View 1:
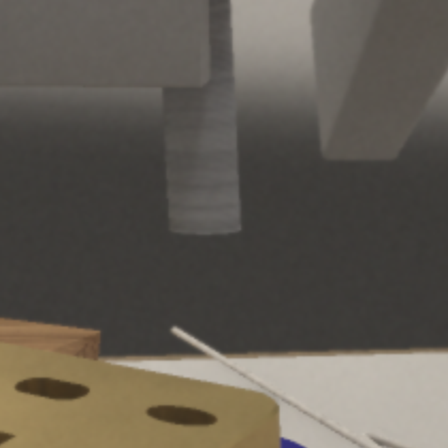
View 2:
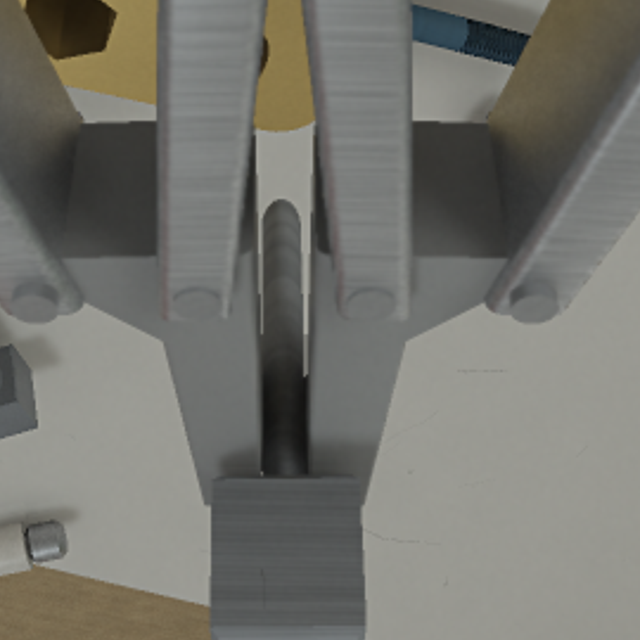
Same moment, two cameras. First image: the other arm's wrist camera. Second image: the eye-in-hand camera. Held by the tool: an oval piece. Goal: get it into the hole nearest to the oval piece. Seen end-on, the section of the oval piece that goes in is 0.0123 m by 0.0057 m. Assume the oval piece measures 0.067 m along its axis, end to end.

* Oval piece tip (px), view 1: [205, 229]
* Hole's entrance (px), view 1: [181, 415]
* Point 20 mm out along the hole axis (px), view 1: [175, 306]
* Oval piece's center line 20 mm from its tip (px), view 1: [199, 114]
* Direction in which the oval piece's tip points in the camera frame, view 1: [0.08, 0.96, 0.27]
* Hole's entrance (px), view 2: [242, 63]
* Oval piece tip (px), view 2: [281, 228]
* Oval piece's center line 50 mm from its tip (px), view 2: [286, 536]
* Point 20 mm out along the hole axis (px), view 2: [241, 148]
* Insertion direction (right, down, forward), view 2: [-0.01, -0.90, 0.43]
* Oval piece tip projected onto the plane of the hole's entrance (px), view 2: [278, 84]
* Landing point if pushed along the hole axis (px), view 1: [213, 404]

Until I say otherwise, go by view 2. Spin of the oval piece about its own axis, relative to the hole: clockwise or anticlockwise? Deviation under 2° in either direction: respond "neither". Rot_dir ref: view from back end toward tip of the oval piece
Anticlockwise

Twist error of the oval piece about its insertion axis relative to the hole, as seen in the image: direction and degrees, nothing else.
counterclockwise 20.3°

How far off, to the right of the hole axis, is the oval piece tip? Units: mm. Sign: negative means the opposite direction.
5.8

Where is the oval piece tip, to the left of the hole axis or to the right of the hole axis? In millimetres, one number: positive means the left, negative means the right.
-5.8

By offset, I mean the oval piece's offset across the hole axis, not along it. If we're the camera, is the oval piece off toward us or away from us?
away from us

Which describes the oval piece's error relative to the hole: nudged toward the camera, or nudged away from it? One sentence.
It's nudged away from the camera.

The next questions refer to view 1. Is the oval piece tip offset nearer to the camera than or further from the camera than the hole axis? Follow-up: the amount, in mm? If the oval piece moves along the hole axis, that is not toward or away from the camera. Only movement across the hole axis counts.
Further, 4.6 mm
